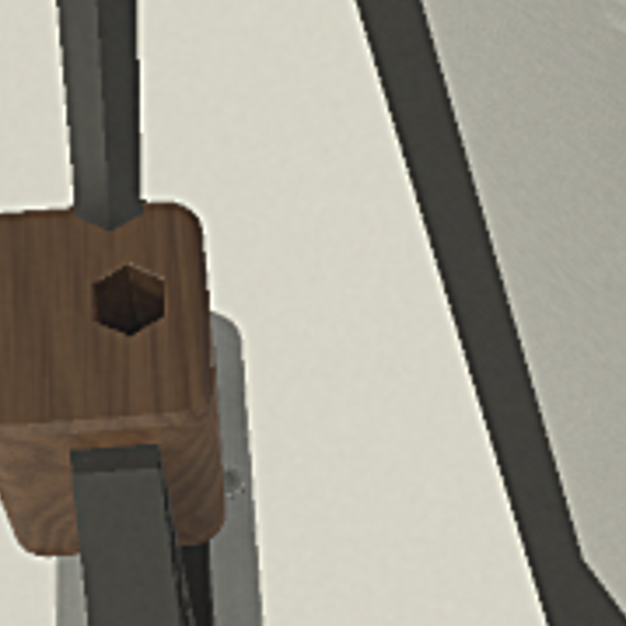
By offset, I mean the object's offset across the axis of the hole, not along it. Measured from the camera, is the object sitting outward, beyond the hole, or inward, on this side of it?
Outward
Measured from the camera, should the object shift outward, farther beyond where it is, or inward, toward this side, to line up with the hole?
Inward
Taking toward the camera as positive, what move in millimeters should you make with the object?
1 mm
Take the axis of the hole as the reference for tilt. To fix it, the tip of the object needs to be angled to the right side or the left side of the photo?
It needs to be angled to the right side.
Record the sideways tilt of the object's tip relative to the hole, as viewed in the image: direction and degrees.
Left, 4°
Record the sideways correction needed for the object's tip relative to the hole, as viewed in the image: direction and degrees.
Right, 4°
